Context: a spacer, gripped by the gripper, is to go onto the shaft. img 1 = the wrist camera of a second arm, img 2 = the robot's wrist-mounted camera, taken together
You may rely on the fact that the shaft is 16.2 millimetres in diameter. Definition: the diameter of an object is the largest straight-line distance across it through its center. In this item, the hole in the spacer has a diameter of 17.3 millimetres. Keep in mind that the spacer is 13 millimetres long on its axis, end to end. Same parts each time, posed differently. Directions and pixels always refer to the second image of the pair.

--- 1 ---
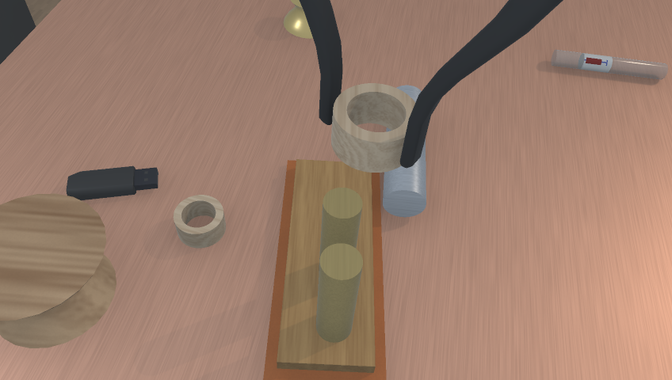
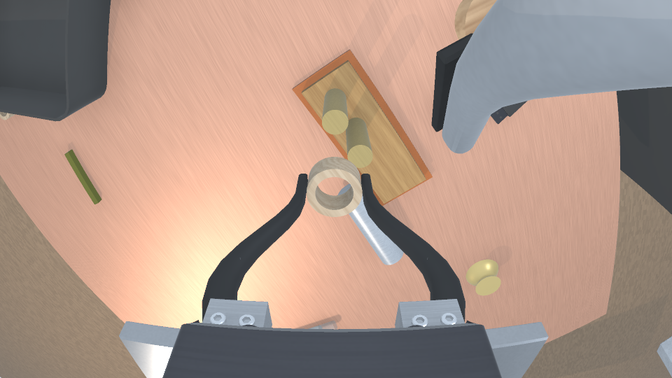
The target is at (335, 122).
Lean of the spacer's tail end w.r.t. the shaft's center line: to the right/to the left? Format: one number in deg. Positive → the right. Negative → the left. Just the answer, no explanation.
0

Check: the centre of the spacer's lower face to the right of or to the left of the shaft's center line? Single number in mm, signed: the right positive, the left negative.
0
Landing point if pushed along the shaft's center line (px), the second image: (334, 137)

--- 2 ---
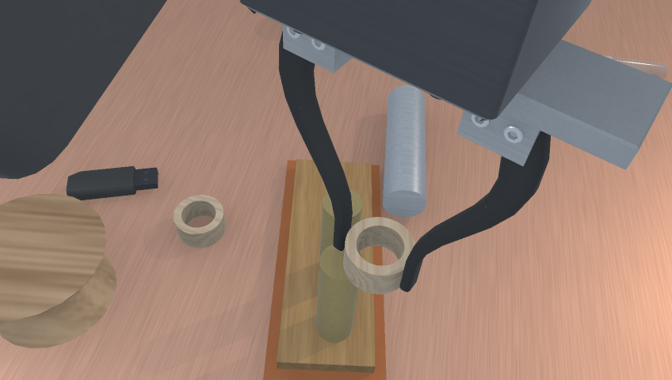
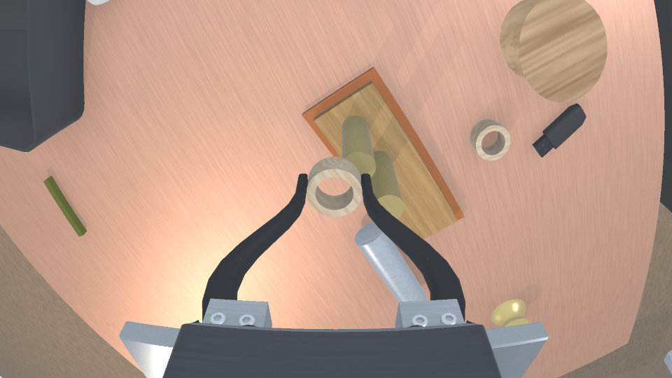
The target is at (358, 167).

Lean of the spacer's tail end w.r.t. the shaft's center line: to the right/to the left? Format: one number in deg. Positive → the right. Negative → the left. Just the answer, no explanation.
1

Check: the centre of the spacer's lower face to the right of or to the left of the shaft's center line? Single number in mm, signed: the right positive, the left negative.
-12
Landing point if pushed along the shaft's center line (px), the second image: (334, 179)

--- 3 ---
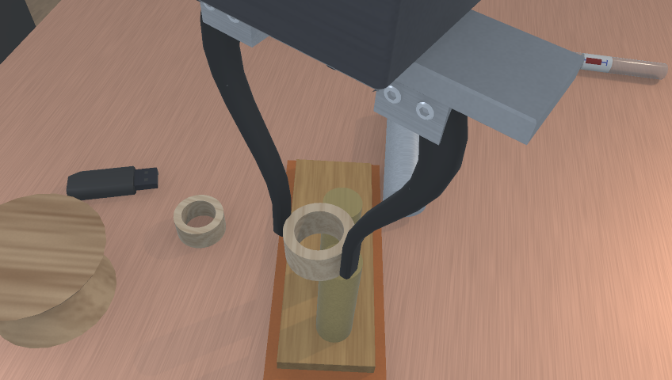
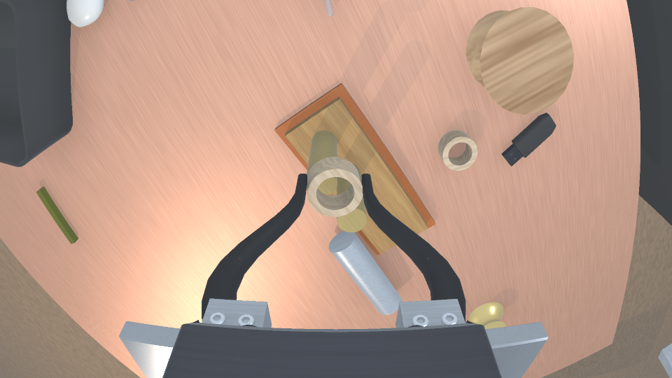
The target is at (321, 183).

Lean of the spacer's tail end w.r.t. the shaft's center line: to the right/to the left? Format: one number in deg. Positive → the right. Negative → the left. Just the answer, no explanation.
5

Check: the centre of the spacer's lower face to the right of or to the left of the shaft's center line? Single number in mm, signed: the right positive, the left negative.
6
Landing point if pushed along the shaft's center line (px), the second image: (333, 173)

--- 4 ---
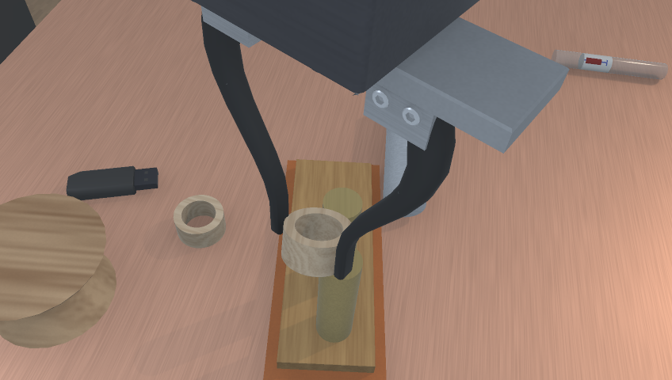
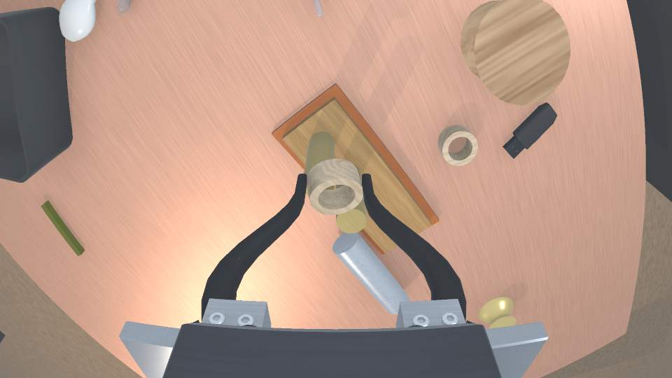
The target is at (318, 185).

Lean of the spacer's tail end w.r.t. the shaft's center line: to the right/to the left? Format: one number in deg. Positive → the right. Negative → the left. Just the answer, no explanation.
11

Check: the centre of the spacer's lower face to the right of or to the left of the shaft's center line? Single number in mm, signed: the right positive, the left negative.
7
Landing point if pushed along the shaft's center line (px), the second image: (332, 173)

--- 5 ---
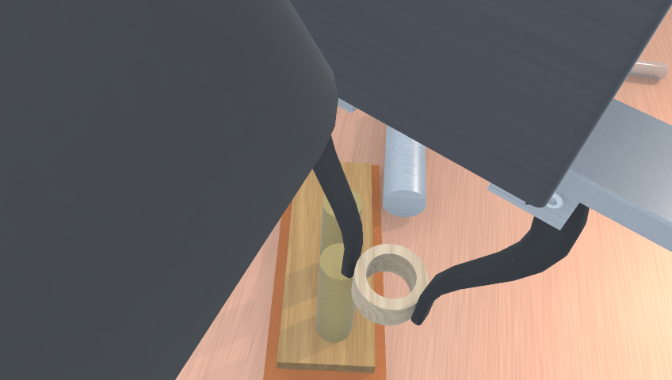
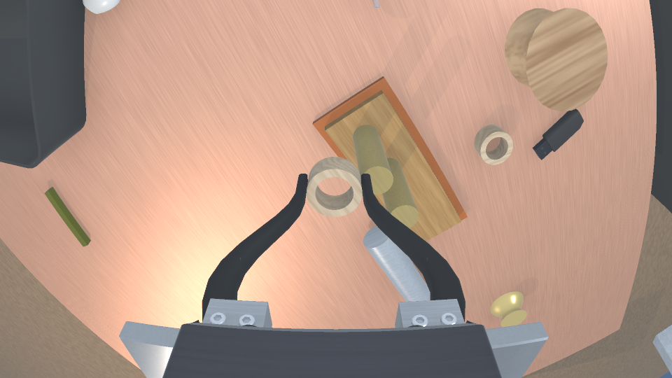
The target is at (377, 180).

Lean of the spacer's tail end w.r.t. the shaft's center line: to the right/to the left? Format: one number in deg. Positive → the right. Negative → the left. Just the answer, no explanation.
-1

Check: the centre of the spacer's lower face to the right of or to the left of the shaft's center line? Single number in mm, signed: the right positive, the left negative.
-20
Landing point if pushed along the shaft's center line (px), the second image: (334, 178)

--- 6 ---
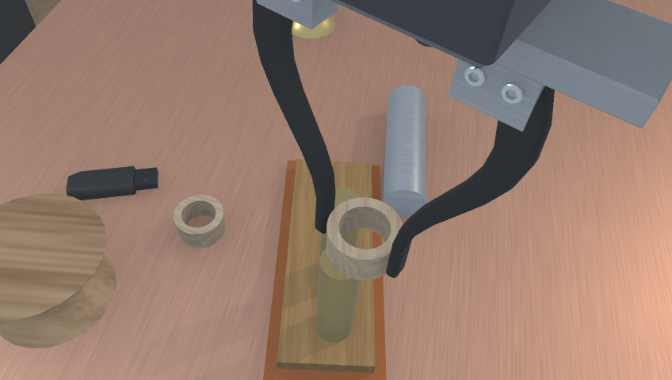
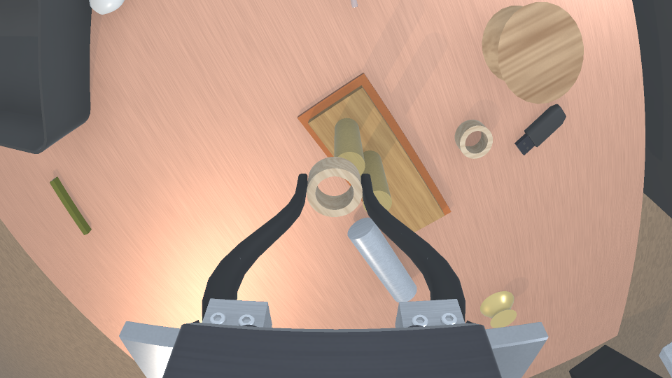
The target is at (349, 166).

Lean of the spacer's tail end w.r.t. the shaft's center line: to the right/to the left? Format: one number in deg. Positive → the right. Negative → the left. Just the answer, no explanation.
1

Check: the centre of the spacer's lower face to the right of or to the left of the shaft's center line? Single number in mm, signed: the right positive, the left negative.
-8
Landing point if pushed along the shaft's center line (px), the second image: (334, 165)
